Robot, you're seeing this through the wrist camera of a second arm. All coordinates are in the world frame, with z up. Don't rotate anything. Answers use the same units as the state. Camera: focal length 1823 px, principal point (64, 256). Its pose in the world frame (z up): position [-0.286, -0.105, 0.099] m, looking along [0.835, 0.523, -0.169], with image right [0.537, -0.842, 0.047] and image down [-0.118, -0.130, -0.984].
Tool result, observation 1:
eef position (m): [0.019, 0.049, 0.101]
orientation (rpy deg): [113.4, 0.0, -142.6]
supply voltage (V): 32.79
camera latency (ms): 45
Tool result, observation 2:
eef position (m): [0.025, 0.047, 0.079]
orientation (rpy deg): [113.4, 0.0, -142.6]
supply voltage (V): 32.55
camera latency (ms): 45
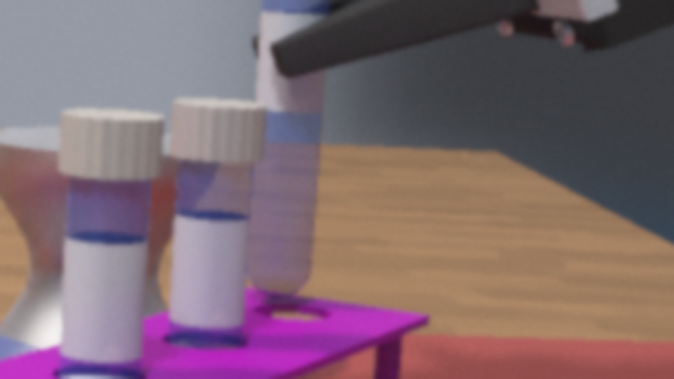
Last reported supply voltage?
32.55 V
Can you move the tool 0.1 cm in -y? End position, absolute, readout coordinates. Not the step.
[0.025, 0.046, 0.079]
